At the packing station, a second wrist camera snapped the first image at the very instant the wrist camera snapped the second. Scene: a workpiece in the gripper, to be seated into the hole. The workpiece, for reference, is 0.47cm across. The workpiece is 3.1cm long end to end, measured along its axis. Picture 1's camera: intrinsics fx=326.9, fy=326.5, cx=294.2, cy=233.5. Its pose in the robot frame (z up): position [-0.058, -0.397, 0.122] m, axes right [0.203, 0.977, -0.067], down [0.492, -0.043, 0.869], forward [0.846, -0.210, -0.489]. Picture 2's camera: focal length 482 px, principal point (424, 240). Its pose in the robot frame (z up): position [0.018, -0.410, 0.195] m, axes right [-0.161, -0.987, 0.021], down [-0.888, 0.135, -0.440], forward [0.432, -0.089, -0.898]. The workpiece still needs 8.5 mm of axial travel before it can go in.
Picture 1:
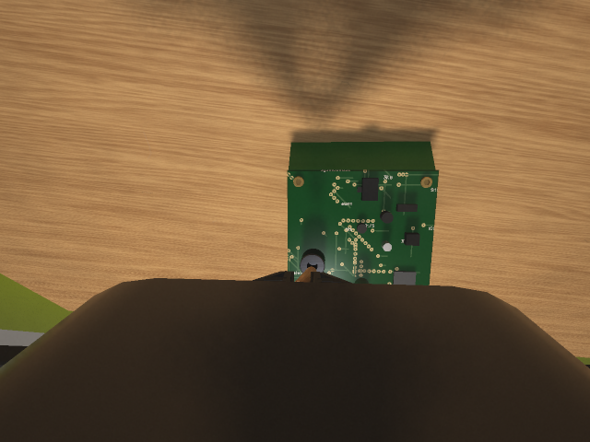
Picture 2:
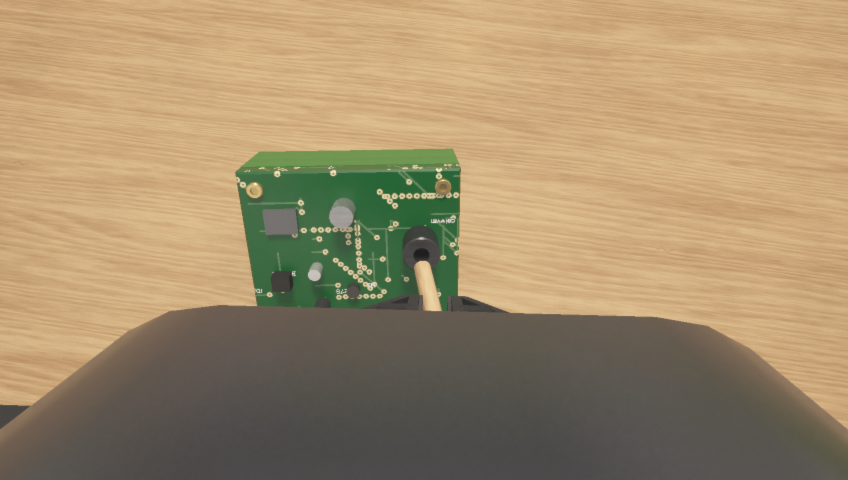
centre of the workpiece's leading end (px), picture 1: (311, 272)
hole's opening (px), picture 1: (312, 266)
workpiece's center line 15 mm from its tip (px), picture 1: (305, 278)
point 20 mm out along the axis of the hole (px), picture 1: (309, 280)
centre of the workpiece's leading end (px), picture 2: (422, 267)
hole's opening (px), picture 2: (421, 255)
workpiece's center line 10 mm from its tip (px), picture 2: (427, 288)
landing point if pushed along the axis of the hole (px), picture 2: (421, 255)
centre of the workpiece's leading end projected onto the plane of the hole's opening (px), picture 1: (312, 266)
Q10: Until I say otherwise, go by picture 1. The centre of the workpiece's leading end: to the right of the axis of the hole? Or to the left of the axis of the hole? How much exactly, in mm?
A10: 0.1 mm right
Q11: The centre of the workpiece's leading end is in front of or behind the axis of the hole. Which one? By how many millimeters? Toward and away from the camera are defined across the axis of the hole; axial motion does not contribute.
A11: 0.1 mm behind
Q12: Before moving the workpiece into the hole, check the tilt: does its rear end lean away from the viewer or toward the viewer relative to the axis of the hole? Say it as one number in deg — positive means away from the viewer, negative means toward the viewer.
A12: -7
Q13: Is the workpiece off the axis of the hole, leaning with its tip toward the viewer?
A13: no
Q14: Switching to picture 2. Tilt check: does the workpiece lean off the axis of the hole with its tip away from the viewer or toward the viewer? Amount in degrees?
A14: 8° toward
